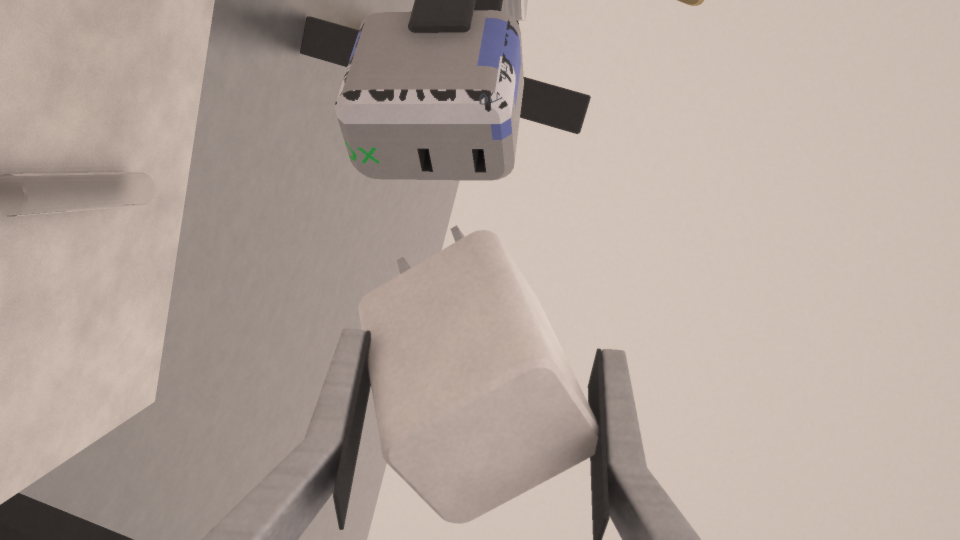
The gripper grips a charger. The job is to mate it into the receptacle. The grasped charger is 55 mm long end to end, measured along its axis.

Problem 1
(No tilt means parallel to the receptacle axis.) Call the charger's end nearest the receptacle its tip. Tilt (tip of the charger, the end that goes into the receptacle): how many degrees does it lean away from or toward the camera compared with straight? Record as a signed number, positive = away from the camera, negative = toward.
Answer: 21.5°
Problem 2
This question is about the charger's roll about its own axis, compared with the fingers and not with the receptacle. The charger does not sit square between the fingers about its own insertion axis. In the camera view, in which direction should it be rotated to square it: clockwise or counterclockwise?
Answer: Clockwise
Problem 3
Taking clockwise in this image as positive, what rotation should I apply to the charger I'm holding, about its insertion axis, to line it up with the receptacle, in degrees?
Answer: +21.6°
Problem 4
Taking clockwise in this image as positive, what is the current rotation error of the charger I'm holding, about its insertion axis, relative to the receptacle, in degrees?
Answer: -21.6°
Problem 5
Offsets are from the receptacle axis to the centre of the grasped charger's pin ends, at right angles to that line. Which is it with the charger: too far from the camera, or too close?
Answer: Too close to the camera, 4.5 mm.
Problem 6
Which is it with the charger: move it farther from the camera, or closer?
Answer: Move it farther from the camera, 4.5 mm.
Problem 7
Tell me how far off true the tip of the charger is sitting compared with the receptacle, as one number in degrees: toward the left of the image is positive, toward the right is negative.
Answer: 15.5°
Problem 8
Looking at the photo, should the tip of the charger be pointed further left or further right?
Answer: It should be pointed further right.
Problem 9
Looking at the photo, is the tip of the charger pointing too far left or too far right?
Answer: It's pointing too far left.
